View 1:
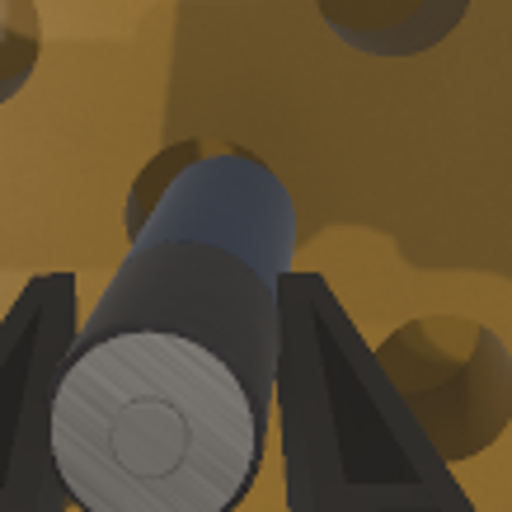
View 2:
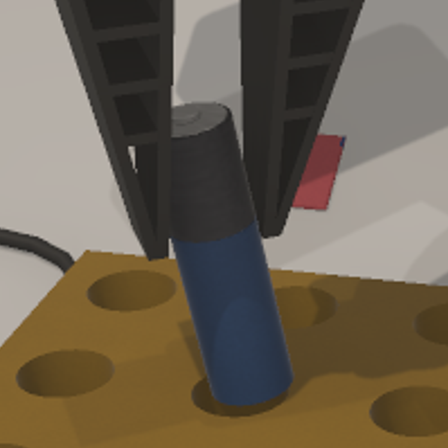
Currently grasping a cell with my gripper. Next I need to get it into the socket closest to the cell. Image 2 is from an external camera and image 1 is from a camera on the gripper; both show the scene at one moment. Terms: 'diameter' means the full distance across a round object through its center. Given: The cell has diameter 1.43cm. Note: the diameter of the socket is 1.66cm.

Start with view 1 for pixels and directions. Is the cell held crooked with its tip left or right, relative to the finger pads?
right

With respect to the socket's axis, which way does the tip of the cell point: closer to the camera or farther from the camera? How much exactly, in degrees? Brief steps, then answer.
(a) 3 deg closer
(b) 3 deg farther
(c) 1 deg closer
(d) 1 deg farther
Tip at [227, 223]
50 mm back along its center line: [151, 433]
If it were straight, that would be at [257, 471]
The difference has a component of 45.4 px closer to the camera
At about 15.09 px/mm, that's 45.4 / 15.09 = 3.0 mm
Its back end leans asin(3.0 / 50) = 3° that way, so its tip points farther from the camera
Answer: b

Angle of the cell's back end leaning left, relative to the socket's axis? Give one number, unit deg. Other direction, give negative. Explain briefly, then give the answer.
Tip at [227, 223]
50 mm back along its center line: [151, 433]
If it were straight, that would be at [257, 471]
The difference has a component of 101.9 px left
At about 15.92 px/mm, that's 101.9 / 15.92 = 6.4 mm
Its back end leans asin(6.4 / 50) = 7° that way, so its tip points right
Answer: 7

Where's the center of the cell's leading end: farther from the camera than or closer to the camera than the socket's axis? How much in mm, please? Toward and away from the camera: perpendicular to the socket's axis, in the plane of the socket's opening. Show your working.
View 1: tip at [227, 223], socket at [205, 216]
View 2: tip at [253, 384], socket at [240, 391]
Let g be the gap along the axis, d the offset away from view 1's camera, and s the offset to the right in view 1
s ≈ 2.2 mm
In view 1 it looks 0.9 mm out along the axis: 0.3 g + 0.95 d - 0.03 s = 0.9
In view 2 it looks 1.0 mm out along the axis: 0.86 g - 0.47 d + 0.19 s = 1.0
Solving: g = 1.1 mm, d = 0.7 mm
Answer: farther, 0.7 mm
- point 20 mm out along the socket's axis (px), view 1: [210, 286]
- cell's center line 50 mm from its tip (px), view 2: [186, 119]
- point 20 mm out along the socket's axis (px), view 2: [231, 289]
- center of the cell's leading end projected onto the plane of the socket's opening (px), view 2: [253, 390]
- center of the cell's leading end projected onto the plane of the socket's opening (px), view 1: [226, 220]

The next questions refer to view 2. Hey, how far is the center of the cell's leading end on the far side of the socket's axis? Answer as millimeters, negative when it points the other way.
0.2
